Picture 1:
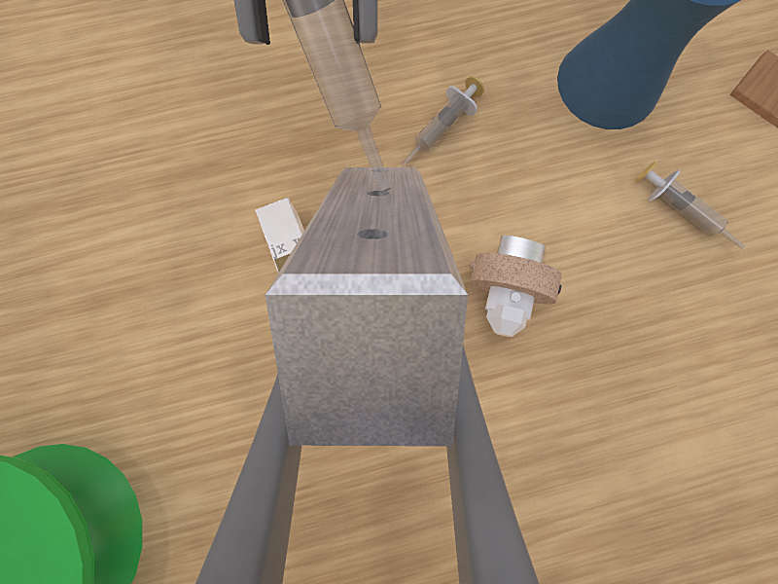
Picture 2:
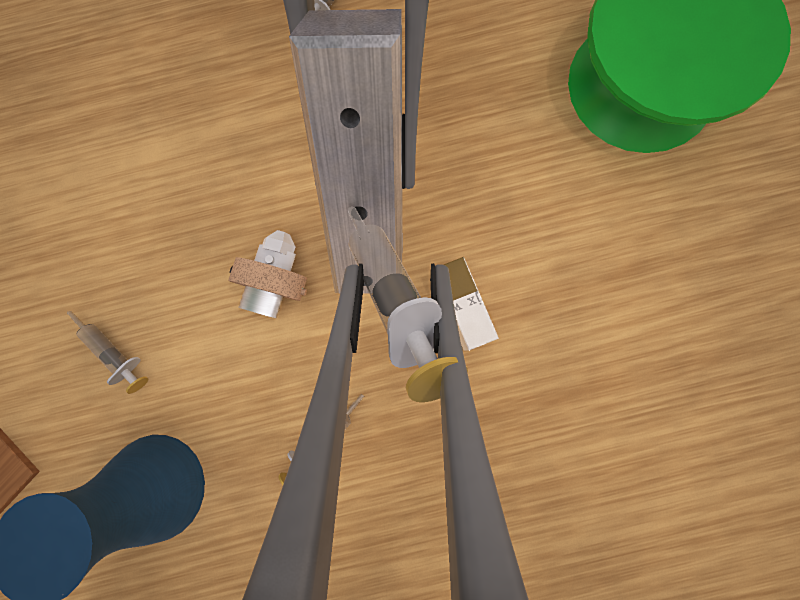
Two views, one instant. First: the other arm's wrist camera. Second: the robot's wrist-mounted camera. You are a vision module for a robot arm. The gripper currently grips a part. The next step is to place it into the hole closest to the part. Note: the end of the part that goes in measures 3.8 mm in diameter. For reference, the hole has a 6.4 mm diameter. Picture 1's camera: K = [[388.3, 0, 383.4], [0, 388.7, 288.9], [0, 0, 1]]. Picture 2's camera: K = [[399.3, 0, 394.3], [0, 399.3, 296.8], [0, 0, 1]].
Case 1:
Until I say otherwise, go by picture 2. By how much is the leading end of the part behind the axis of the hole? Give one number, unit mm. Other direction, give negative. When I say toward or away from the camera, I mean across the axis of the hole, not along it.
-1.8

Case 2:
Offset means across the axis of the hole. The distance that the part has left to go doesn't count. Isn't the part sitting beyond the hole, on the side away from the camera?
No

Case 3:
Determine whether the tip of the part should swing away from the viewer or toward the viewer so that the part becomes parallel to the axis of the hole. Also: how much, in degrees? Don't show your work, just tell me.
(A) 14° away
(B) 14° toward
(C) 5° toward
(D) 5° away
C

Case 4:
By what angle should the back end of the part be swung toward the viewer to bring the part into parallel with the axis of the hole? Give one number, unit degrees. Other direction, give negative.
-5

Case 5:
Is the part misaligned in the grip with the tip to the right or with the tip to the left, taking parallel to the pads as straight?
Left
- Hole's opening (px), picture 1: (377, 193)
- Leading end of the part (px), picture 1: (386, 190)
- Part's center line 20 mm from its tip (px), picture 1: (357, 116)
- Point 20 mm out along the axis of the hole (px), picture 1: (376, 116)
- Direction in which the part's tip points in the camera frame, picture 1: [0.36, 0.83, 0.42]
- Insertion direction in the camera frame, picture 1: [0.01, 0.89, 0.45]
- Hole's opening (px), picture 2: (359, 213)
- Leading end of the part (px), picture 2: (352, 210)
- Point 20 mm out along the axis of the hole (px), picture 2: (354, 246)
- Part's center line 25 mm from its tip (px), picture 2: (371, 249)
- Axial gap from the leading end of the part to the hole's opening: 1.4 mm
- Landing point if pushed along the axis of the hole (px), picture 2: (352, 208)
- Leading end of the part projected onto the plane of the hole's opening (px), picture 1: (386, 195)
